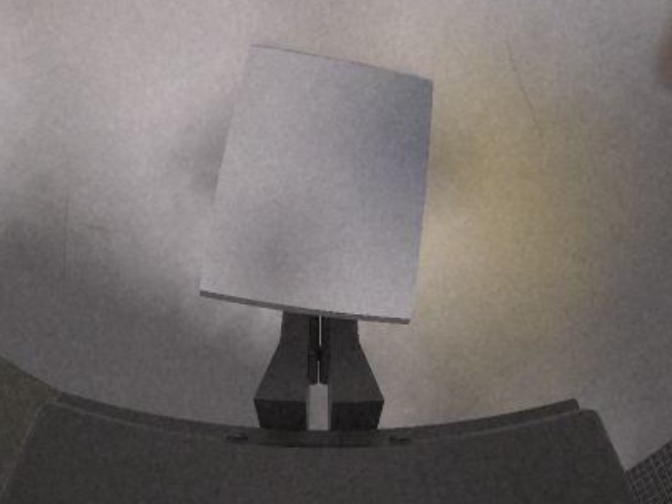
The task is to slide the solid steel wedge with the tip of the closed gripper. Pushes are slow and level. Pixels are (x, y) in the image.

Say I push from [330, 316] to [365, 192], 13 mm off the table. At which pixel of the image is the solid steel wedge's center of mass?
[320, 190]

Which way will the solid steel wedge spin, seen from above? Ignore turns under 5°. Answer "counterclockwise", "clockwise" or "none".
counterclockwise
